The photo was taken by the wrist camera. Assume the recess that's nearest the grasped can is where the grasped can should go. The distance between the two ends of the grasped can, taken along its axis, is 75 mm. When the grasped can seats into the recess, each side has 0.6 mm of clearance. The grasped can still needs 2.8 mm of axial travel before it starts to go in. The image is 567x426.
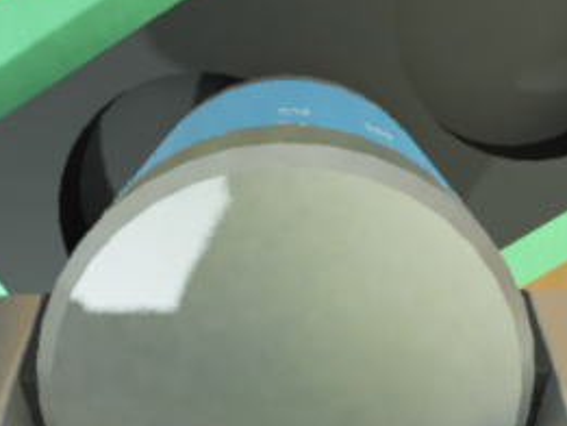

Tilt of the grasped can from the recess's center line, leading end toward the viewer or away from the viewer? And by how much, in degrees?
0°
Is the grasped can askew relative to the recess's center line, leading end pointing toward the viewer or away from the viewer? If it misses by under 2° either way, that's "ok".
ok
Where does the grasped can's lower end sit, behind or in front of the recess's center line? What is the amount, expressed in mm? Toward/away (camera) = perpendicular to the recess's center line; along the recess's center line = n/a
3.7 mm in front
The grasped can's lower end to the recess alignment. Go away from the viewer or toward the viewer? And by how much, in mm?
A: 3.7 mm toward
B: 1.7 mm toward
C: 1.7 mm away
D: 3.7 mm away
D
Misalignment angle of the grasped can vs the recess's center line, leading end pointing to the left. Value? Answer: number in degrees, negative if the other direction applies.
0
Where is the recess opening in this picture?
(206, 219)
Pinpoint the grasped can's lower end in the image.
(290, 220)
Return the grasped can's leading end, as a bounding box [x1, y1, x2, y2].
[156, 86, 420, 341]
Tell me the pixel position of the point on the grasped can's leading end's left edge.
(157, 195)
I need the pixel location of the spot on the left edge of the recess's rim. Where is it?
(58, 192)
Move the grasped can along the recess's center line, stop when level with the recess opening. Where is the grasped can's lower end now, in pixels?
(290, 216)
